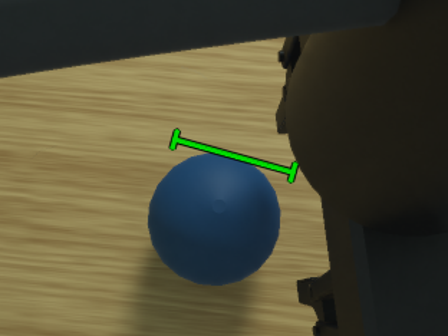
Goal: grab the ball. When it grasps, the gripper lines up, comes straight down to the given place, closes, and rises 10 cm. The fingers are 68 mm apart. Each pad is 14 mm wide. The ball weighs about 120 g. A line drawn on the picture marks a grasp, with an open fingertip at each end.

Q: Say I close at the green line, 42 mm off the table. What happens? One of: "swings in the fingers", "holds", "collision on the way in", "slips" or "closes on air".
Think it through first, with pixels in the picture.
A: Open fingertips: (174, 139) and (293, 172)
Way in: clear.
The fingers overlap it by 16 mm from their tips.
They meet a corner or a slope.
That's too steep for friction to hold.
Answer: slips
